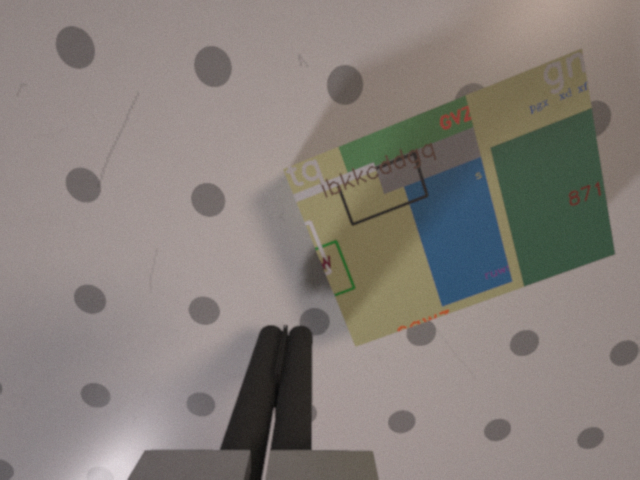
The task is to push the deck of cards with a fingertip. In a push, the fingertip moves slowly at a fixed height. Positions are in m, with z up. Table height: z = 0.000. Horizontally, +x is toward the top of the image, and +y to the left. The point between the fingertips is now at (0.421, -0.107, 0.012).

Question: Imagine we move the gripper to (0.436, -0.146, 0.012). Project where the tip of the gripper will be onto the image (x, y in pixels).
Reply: (396, 303)

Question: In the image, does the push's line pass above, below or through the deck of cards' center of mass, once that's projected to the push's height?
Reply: Below it

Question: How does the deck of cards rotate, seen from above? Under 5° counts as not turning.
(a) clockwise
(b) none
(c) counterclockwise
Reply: c
